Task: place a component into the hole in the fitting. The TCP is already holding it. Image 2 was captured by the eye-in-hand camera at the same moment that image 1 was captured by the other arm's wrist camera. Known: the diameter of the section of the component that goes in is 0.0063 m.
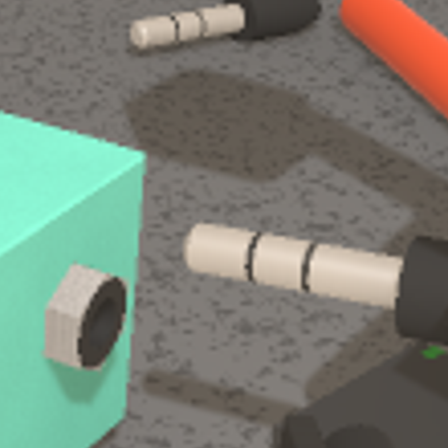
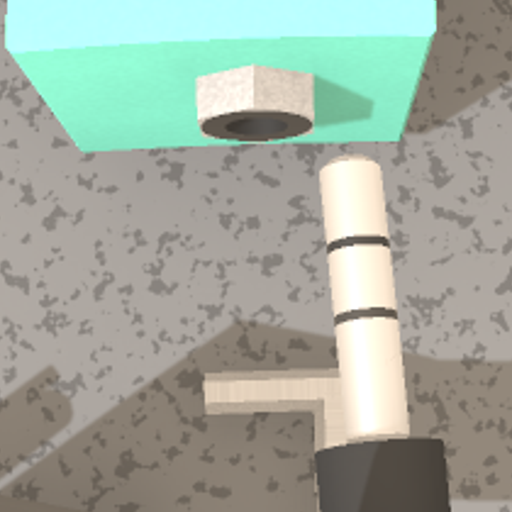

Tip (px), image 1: (190, 245)
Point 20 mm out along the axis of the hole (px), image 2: (260, 300)
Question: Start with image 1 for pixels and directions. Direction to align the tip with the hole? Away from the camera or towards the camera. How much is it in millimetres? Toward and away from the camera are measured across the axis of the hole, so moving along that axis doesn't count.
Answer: Towards, 3.4 mm
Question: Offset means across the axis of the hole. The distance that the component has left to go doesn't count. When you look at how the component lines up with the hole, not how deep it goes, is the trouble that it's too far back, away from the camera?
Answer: Yes
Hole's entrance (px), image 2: (256, 126)
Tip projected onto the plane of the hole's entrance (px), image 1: (143, 230)
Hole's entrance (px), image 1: (102, 323)
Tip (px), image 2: (348, 162)
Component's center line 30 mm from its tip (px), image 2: (379, 447)
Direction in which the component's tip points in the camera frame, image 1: [-0.85, -0.22, 0.49]
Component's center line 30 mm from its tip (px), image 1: (410, 286)
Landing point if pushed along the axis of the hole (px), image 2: (347, 99)
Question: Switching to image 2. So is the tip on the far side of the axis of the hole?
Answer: No
